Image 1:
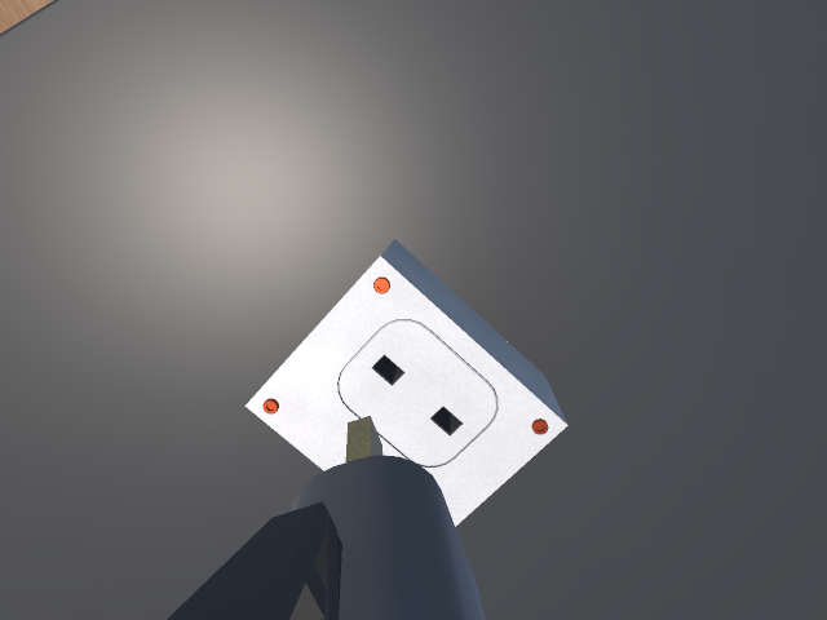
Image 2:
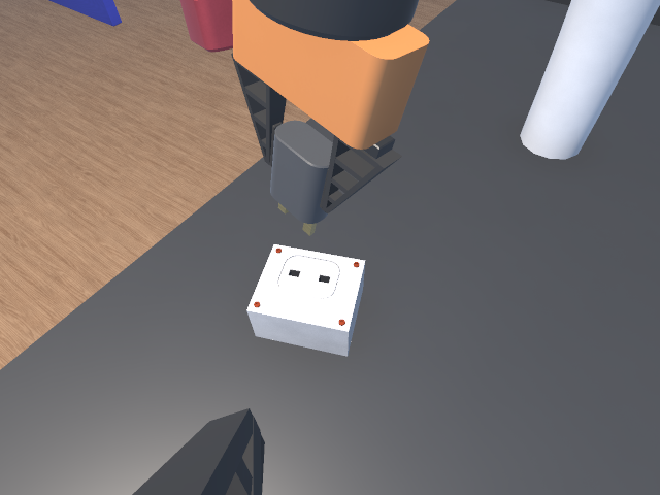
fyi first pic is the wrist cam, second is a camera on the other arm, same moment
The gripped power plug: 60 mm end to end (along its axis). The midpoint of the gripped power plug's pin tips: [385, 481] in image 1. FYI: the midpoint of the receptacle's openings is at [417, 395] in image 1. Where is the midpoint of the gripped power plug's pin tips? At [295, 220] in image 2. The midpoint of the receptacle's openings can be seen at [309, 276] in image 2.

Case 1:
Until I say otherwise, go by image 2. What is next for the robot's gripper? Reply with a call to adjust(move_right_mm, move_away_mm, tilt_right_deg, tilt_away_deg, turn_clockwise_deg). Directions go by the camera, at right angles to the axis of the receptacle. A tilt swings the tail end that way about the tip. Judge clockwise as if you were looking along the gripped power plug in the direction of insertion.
adjust(4.7, -5.2, -11, 3, -30)
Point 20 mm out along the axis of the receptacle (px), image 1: [412, 429]
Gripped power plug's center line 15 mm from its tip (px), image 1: [389, 545]
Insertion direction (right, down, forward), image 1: [0.06, -0.24, 0.97]
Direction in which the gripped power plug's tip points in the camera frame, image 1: [-0.10, -0.35, 0.93]
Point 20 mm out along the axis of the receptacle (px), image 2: [307, 259]
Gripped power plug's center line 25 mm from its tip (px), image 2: [300, 192]
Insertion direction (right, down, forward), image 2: [0.02, 0.61, 0.79]
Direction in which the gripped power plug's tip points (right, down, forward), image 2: [-0.16, 0.58, 0.80]
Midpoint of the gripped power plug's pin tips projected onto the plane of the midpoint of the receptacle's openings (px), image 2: [302, 270]
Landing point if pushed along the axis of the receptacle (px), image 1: [408, 373]
